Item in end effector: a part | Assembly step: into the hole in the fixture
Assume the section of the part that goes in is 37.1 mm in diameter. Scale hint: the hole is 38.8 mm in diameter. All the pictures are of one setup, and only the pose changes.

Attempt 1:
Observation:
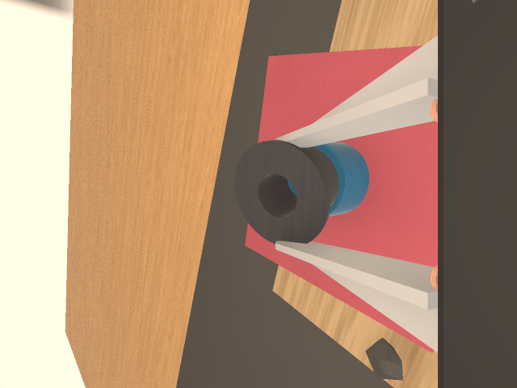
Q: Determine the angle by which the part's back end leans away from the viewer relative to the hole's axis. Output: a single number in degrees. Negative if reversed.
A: -8

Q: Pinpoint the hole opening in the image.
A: [310, 180]

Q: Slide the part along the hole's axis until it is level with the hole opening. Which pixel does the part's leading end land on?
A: [315, 180]

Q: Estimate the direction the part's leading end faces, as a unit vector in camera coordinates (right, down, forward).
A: [0.60, -0.30, 0.74]

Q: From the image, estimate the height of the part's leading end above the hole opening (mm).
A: 9 mm

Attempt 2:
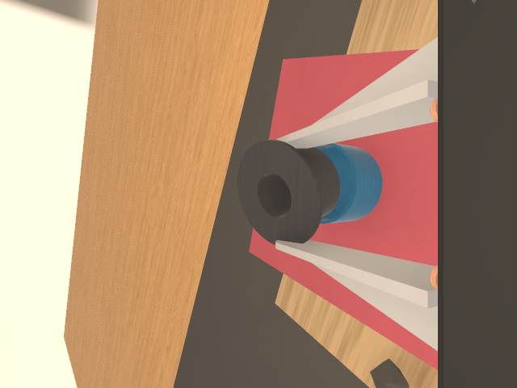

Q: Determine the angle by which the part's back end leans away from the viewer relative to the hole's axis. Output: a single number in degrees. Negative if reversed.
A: -2

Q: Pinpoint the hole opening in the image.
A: [320, 182]

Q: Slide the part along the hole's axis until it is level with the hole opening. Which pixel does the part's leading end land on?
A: [316, 182]

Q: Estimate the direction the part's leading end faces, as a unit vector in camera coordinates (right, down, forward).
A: [0.71, -0.25, 0.66]

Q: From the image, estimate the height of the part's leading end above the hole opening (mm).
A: 7 mm

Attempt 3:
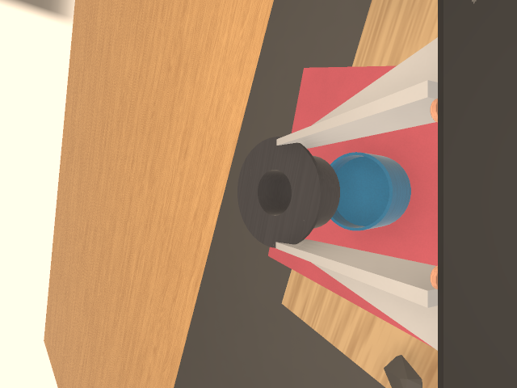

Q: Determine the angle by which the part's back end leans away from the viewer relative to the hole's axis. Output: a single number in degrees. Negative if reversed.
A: 0

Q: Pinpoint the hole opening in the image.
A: [353, 191]

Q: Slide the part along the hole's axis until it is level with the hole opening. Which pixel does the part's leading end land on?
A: [333, 191]

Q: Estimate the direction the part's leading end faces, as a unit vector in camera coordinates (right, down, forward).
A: [0.71, -0.01, 0.70]

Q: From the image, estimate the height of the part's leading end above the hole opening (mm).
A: 24 mm

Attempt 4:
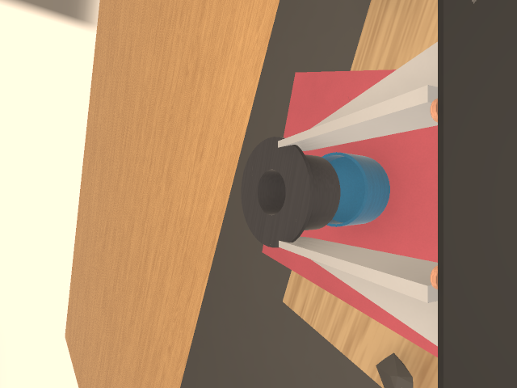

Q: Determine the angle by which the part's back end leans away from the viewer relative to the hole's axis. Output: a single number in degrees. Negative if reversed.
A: 6

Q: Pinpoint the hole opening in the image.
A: [333, 189]

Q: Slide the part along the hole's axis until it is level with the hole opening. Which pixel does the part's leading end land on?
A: [339, 192]

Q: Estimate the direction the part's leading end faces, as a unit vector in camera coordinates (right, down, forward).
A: [0.81, 0.00, 0.59]

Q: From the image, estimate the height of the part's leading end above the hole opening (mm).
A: 25 mm
